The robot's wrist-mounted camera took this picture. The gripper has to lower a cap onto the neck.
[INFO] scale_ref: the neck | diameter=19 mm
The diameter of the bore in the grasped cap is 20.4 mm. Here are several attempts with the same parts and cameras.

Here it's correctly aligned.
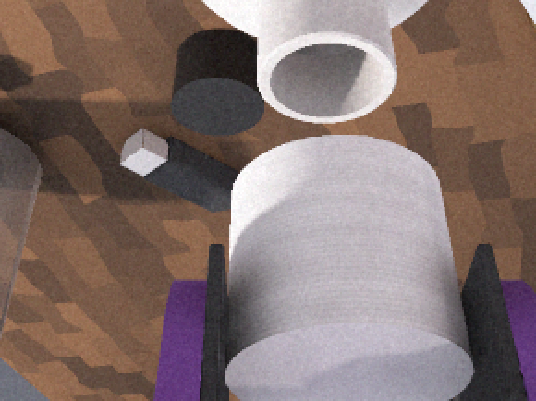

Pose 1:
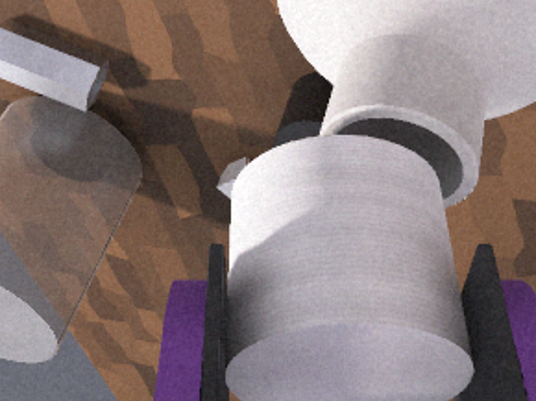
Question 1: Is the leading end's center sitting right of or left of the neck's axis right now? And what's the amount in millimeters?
Left, 6 mm

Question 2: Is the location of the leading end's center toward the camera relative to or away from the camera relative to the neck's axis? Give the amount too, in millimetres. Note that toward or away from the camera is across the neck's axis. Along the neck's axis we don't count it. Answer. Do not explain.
Away, 4 mm

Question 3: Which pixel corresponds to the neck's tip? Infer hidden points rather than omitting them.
[395, 163]

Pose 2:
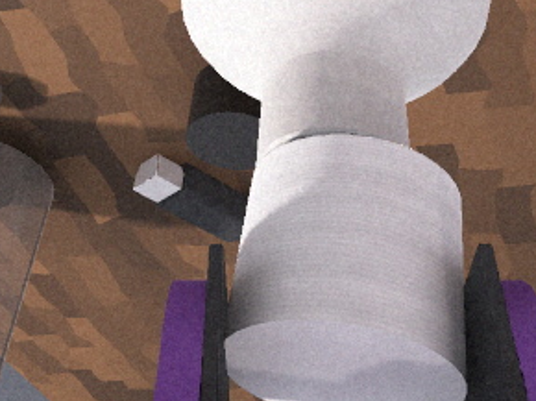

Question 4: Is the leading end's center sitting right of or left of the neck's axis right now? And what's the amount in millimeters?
Right, 3 mm

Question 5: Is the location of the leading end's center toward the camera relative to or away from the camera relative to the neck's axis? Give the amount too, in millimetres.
0 mm

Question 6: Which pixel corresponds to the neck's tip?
[333, 176]

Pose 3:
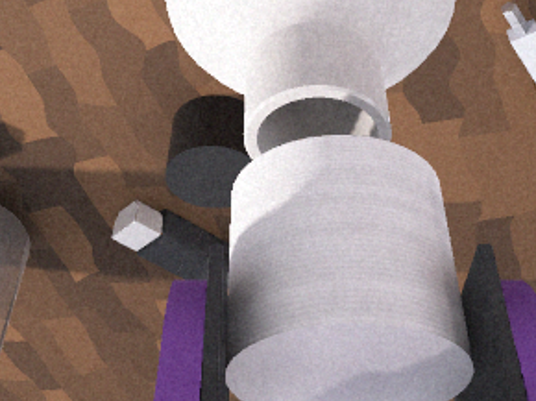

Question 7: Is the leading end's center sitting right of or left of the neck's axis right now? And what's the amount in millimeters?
Right, 2 mm

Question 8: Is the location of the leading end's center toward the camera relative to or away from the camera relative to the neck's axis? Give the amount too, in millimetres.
0 mm

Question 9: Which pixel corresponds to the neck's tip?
[317, 140]

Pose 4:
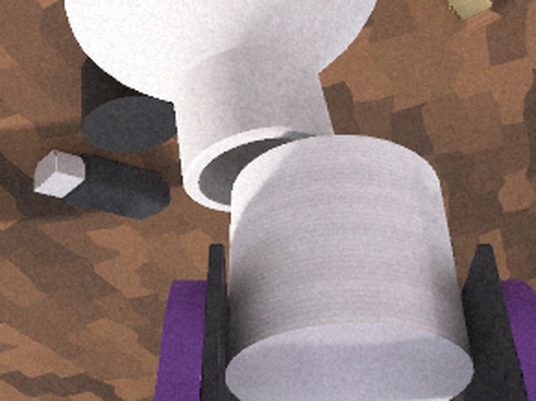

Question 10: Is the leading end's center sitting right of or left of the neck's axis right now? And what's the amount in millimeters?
Right, 8 mm

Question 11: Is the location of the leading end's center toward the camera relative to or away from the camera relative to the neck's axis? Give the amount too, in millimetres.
Away, 2 mm

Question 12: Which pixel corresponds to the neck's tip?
[263, 174]

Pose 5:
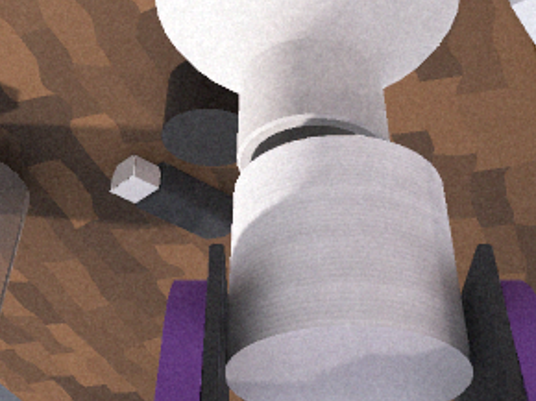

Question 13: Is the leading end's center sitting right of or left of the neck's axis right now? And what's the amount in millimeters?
Right, 3 mm

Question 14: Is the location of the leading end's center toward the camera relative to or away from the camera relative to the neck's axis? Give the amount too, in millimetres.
0 mm

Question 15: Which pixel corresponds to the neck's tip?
[314, 163]

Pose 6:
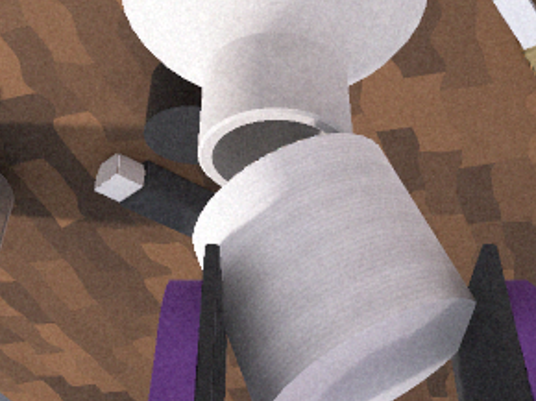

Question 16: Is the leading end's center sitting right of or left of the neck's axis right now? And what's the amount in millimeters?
Right, 2 mm

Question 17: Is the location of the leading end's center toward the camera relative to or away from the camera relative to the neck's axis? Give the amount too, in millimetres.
Away, 2 mm

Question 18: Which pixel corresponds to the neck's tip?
[276, 158]

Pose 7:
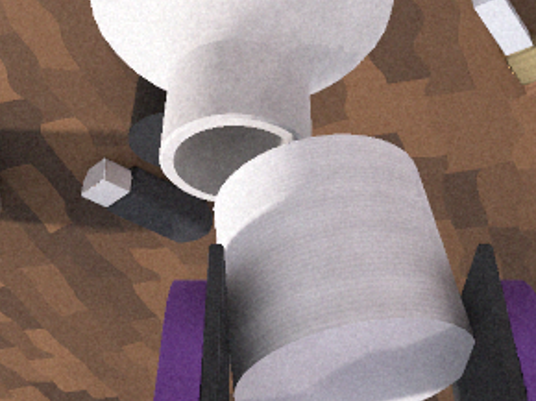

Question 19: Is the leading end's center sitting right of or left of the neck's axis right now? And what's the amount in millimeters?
Right, 10 mm

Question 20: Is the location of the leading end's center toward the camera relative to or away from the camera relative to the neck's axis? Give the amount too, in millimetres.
0 mm

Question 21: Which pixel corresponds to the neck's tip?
[236, 163]
